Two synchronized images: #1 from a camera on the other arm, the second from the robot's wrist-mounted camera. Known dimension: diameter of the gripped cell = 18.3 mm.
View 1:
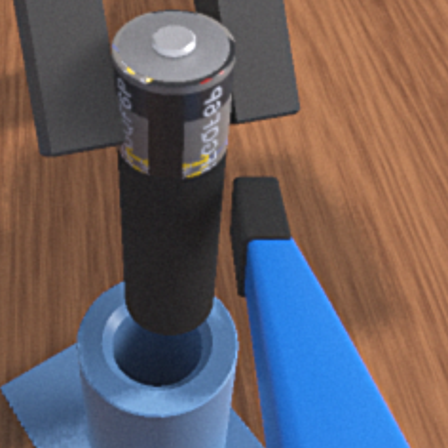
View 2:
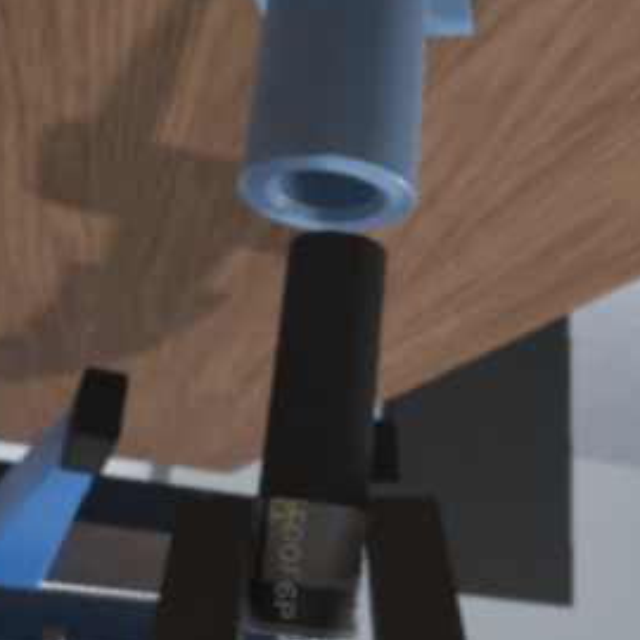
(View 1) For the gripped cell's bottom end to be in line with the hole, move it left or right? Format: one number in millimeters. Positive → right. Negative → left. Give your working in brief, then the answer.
Leading end at [169, 297], hole at [157, 340]
Gap along the axis ≈ 10.9 mm
Pushed straight in, it lands at [168, 326]
Its miss has a component of 11.5 px right
Scale that way ≈ 4.68 px/mm
Offset = 11.5 / 4.68 = 2.5 mm
So: -2.5
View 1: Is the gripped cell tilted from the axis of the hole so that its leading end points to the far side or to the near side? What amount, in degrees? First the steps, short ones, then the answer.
If it were straight, the gripped cell would be seen about 34° from end-on
It's seen about 34° from end-on
Its back end leans 34 - 34 = 0°
So: 0 degrees
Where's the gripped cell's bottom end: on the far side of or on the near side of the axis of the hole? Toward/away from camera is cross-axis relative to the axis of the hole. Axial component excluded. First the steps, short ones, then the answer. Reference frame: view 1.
View 1: leading end at [169, 297], hole at [157, 340]
View 2: leading end at [338, 248], hole at [325, 197]
Let g be the gap along the axis, d the offset away from view 1's camera, and s the offset to the right in view 1
s ≈ 2.5 mm
In view 1 it looks 8.4 mm out along the axis: 0.52 g + 0.85 d - 0.01 s = 8.4
In view 2 it looks 9.0 mm out along the axis: 0.91 g - 0.4 d + 0.14 s = 9.0
Solving: g = 10.9 mm, d = 3.2 mm
So: far side
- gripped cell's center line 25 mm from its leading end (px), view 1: [170, 219]
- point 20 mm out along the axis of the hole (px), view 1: [157, 284]
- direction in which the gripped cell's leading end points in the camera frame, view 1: [0.00, 0.69, 0.72]
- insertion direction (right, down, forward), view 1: [0.00, 0.69, 0.72]
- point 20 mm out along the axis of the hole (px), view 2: [314, 295]
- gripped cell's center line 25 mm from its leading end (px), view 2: [324, 380]
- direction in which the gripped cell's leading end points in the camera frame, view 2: [0.11, -0.92, 0.37]
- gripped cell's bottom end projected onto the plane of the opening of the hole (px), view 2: [343, 194]
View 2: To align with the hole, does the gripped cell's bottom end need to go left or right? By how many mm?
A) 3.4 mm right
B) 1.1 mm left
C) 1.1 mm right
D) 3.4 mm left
D
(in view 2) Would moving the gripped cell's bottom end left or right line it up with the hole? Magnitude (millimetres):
3.4 mm left
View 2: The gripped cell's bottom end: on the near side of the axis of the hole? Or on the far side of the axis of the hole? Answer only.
near side
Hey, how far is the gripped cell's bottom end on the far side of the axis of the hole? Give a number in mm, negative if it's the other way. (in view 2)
-2.2
